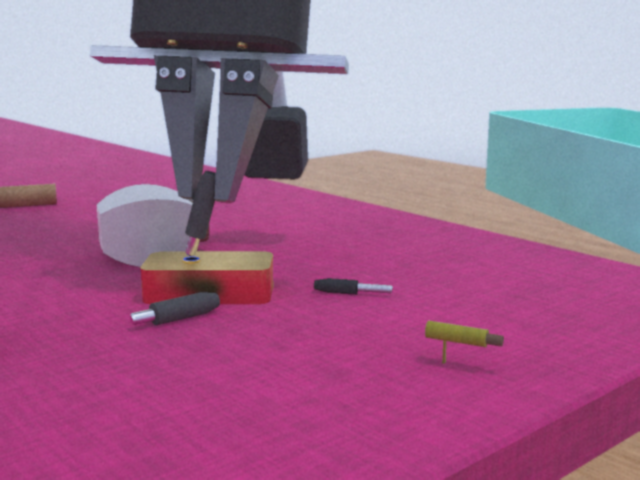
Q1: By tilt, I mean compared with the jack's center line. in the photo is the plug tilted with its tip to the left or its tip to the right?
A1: left

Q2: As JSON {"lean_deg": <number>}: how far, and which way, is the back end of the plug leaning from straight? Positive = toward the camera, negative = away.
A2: {"lean_deg": 6}

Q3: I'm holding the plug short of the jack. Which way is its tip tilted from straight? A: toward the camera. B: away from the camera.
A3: B
